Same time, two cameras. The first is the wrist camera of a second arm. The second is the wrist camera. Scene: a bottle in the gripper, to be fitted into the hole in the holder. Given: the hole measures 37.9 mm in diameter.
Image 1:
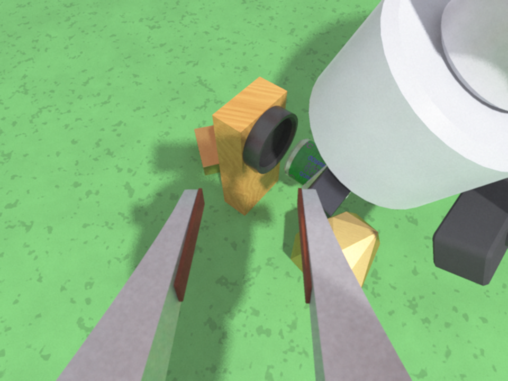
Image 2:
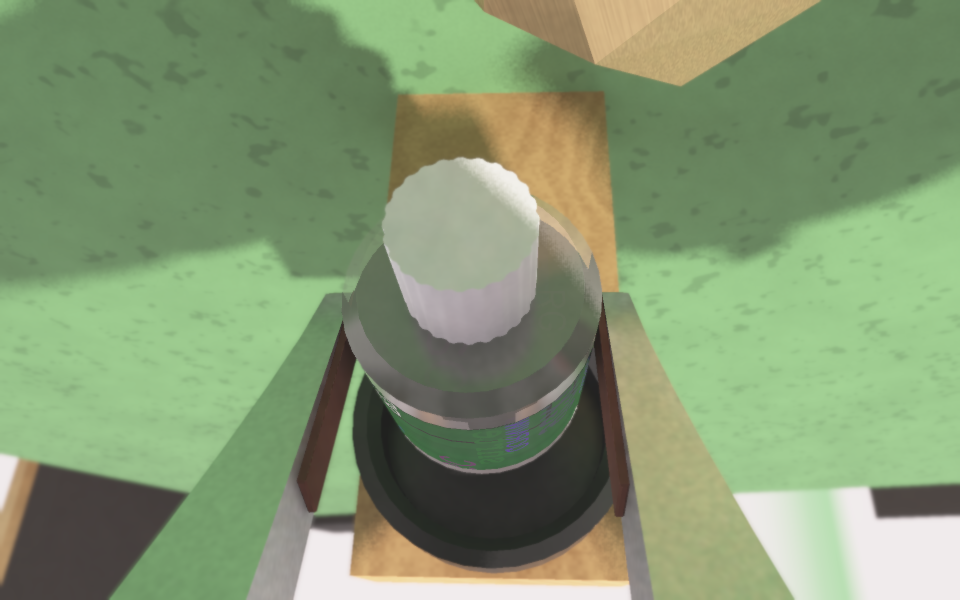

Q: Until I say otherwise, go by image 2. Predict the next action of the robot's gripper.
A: It's lined up and straight, so slide it straight in.
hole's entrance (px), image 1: [278, 144]
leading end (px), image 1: [294, 155]
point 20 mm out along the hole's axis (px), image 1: [302, 159]
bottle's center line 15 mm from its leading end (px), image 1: [313, 166]
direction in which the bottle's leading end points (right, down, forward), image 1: [-0.78, -0.53, 0.34]
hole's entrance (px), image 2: [492, 415]
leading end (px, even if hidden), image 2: [484, 379]
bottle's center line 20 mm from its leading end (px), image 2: [476, 326]
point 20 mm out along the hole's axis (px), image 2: [487, 376]
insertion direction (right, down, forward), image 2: [0.05, 0.44, 0.90]
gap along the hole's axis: 13.8 mm
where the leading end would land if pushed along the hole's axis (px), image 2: [488, 406]
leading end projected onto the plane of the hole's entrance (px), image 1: [278, 145]
